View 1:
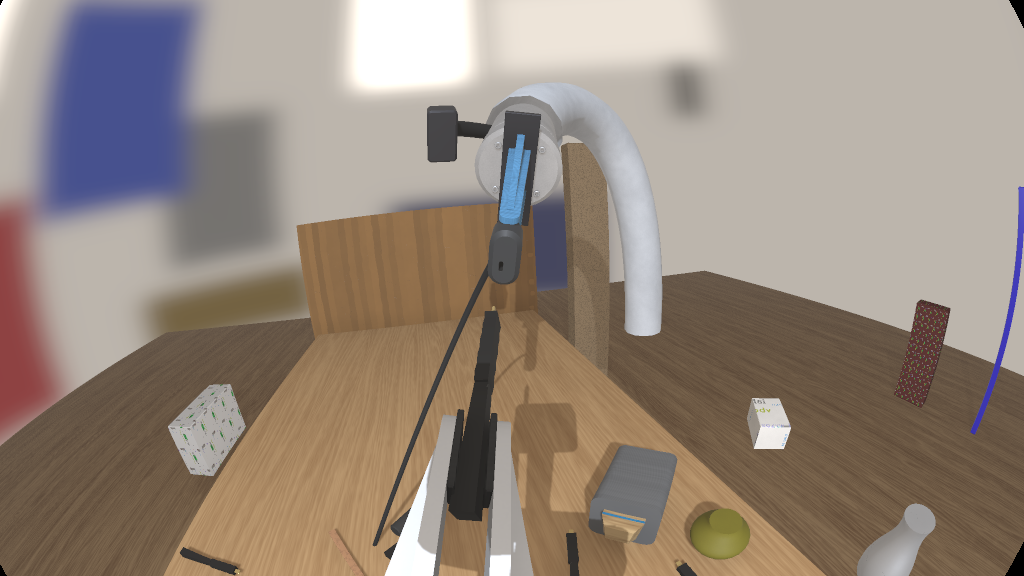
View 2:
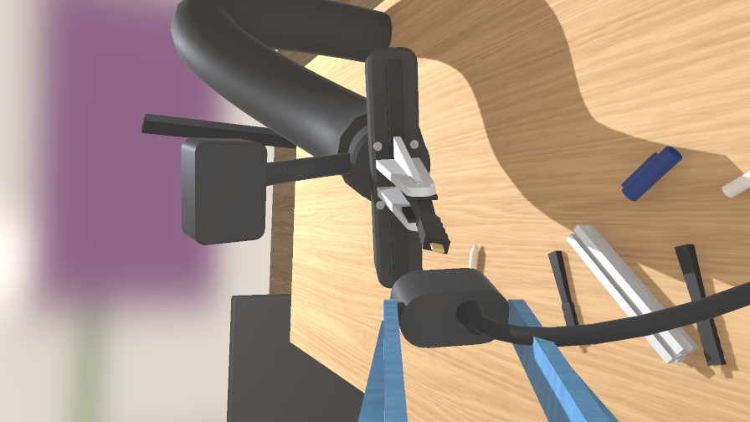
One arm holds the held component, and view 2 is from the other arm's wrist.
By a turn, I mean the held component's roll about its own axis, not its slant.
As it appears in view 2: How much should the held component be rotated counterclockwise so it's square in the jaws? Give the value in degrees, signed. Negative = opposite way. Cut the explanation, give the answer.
15
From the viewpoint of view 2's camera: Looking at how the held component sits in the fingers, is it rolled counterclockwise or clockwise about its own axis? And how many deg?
15 deg clockwise
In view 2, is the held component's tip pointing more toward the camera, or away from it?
toward
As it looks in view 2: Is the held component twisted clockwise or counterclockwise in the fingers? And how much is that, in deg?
15 deg clockwise
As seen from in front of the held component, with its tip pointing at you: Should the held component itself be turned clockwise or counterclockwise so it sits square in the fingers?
counterclockwise
